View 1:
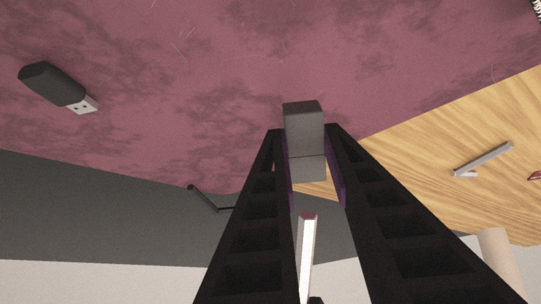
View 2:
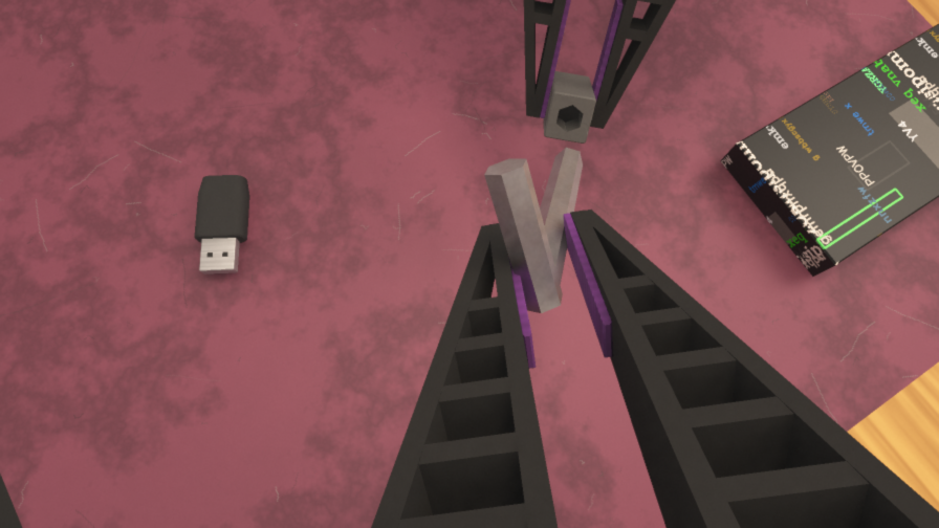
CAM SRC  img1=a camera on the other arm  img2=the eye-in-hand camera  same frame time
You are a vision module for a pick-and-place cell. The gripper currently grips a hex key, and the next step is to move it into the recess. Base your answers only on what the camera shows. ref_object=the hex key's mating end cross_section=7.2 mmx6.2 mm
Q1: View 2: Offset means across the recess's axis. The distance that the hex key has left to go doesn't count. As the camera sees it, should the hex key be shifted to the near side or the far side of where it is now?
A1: the near side

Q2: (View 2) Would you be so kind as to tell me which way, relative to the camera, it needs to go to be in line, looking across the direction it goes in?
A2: Toward the camera

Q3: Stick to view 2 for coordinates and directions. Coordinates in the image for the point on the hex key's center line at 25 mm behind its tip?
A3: (559, 199)

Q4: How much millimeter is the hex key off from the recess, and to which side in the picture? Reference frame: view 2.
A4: 1.7 mm to the left

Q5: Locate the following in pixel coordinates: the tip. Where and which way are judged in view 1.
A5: (308, 214)

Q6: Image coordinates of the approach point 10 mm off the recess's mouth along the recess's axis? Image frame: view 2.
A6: (571, 130)

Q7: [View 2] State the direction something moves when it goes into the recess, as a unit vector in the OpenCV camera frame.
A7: [0.09, -0.51, 0.86]

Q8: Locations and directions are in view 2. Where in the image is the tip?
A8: (569, 160)

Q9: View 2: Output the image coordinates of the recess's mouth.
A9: (569, 118)

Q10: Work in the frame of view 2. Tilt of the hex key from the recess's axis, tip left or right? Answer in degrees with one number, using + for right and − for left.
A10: +7

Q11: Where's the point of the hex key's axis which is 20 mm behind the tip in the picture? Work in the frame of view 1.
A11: (304, 256)

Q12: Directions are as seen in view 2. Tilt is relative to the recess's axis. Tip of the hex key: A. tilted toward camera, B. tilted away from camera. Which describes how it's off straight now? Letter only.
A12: B

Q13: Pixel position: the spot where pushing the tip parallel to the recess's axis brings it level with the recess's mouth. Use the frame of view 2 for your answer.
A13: (565, 134)

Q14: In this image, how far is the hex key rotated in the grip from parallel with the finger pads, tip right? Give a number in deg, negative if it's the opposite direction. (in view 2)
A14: +14

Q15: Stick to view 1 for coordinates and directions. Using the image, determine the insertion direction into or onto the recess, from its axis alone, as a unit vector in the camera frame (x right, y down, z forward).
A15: [-0.10, -0.91, -0.41]

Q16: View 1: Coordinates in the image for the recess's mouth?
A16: (306, 174)

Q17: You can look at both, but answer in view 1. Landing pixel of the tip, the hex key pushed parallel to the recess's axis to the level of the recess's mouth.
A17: (304, 168)

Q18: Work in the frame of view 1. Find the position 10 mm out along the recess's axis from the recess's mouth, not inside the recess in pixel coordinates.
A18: (308, 199)
